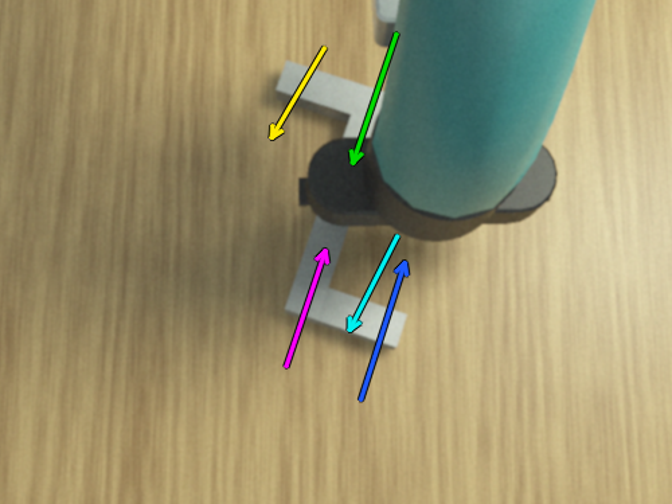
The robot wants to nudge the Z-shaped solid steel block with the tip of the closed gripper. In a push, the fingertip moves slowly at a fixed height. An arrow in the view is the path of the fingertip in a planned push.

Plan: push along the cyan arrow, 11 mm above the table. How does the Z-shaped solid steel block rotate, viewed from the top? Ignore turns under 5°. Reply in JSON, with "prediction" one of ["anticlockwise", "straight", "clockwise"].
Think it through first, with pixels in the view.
The push goes from (397, 236) to (349, 329).
In the view, it goes mostly down.
The center of mass is at (339, 203).
The push's line passes right of the center of mass.
Pushing down, right of the center of mass, turns it clockwise.
Answer: {"prediction": "clockwise"}
